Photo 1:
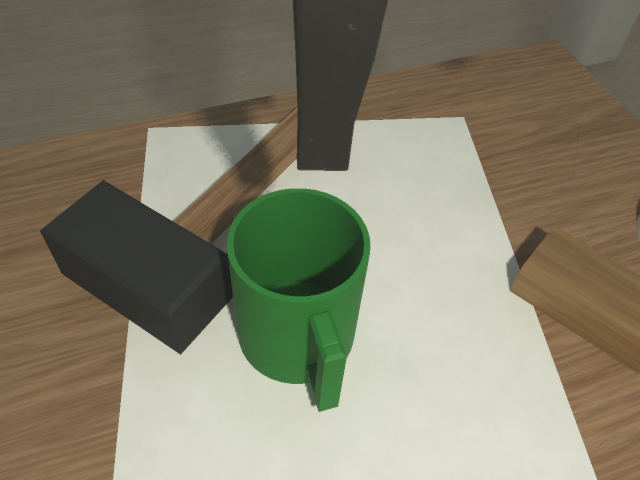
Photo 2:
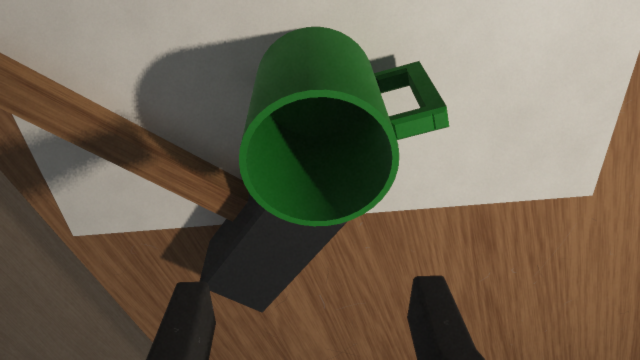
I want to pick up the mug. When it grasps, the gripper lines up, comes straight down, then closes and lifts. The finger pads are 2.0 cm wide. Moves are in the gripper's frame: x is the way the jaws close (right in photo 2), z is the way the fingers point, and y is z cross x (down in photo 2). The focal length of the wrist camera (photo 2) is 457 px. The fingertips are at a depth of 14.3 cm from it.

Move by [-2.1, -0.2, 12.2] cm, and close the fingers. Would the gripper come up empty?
No
